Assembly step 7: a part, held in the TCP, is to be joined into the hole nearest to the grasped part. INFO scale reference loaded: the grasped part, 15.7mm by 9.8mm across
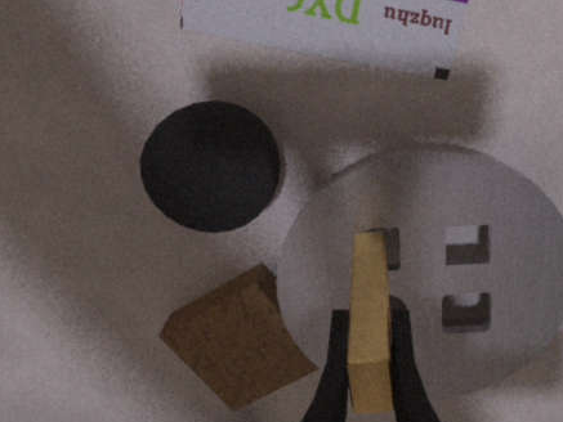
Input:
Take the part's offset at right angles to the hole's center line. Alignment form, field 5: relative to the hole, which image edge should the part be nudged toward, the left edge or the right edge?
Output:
Right edge
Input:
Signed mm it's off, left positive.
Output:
4.2 mm
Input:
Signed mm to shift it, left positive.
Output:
-4.2 mm
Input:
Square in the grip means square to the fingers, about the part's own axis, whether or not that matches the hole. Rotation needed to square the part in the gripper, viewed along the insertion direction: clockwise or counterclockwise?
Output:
Clockwise
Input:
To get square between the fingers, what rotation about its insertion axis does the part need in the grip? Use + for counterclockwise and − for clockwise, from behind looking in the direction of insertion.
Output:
-6°
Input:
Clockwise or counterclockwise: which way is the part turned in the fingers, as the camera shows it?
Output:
counterclockwise
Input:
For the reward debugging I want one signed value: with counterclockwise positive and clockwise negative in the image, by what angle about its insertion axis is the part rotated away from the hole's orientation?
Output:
3°
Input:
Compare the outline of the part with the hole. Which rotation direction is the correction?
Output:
Clockwise
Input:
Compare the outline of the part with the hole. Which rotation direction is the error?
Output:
Counterclockwise
